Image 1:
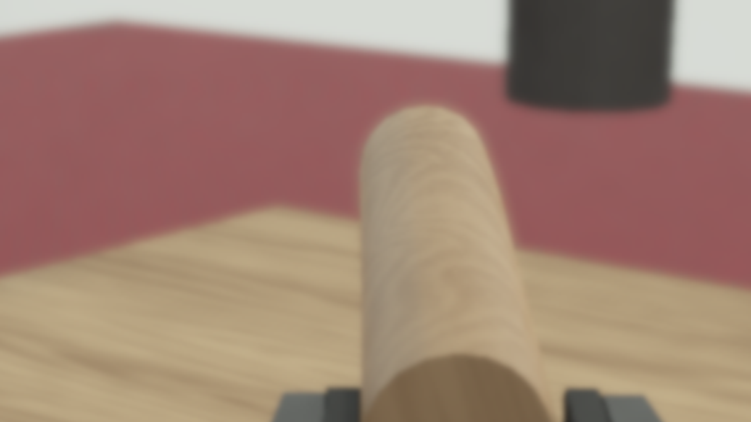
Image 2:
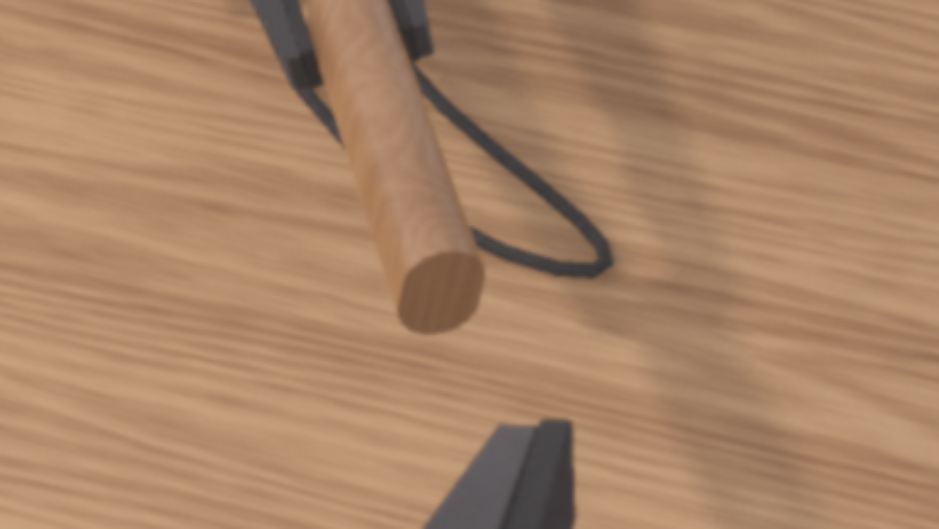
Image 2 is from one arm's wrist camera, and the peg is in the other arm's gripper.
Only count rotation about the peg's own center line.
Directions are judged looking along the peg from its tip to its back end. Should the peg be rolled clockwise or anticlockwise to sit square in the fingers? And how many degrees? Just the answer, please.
anticlockwise, 20°
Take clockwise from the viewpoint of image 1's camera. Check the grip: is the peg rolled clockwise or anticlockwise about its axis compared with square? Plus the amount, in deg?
anticlockwise, 20°
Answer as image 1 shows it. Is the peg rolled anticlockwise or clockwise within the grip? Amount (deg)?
anticlockwise, 20°
